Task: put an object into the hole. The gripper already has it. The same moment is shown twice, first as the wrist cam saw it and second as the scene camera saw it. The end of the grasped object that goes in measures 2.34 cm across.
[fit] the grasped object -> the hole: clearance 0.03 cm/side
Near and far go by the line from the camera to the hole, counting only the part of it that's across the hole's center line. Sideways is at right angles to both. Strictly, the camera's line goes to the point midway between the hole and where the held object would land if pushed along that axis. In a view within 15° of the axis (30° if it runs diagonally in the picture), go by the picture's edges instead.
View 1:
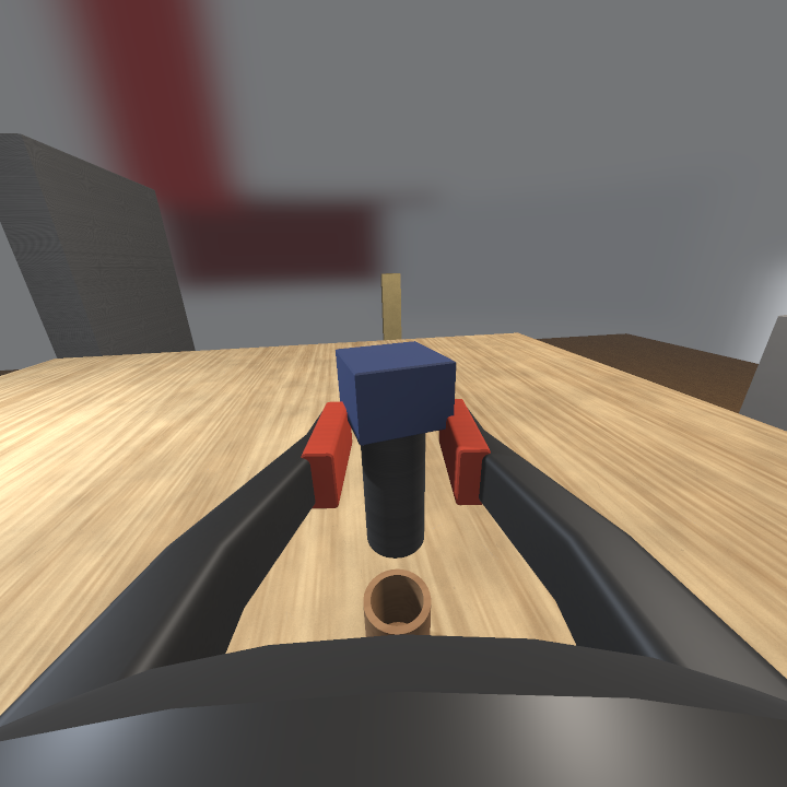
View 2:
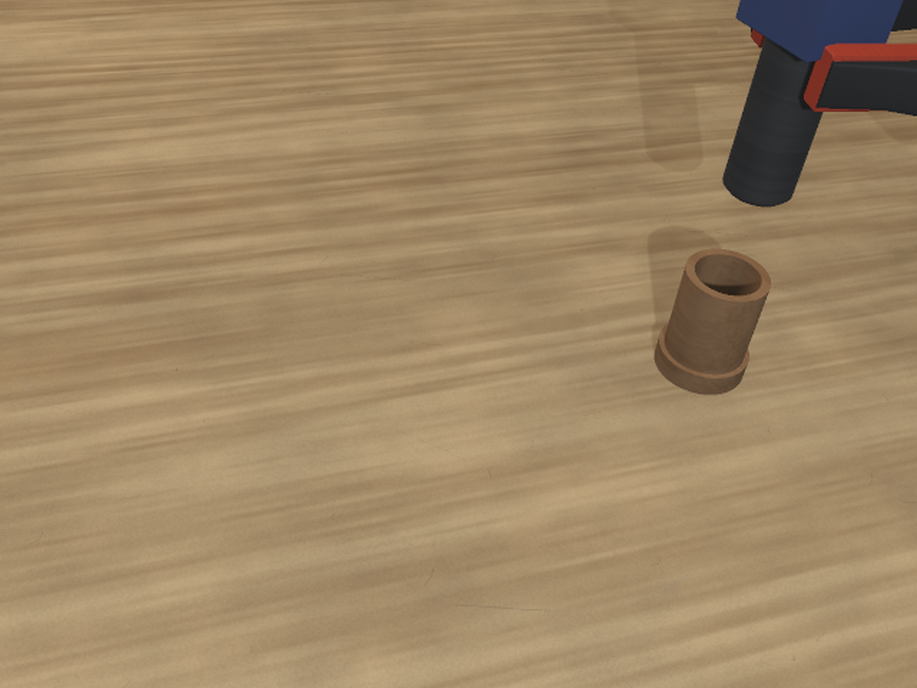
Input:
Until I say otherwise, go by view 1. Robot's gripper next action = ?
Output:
It's lined up and straight, so slide it straight in.

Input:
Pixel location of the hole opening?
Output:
[397, 598]

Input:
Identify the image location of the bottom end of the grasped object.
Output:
[395, 538]

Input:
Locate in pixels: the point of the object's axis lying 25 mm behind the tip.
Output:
[394, 488]

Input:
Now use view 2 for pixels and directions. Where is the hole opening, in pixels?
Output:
[728, 274]

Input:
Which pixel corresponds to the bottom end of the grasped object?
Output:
[755, 190]

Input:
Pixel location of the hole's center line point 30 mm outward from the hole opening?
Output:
[751, 204]

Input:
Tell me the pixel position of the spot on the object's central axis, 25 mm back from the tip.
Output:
[778, 124]

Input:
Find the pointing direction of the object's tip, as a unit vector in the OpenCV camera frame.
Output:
[-0.08, 0.74, 0.66]

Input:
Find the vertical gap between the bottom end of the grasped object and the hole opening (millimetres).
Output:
35.6

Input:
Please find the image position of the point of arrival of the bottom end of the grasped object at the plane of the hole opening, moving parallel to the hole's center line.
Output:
[727, 274]

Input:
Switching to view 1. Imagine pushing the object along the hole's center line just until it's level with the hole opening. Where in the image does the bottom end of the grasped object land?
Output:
[397, 598]
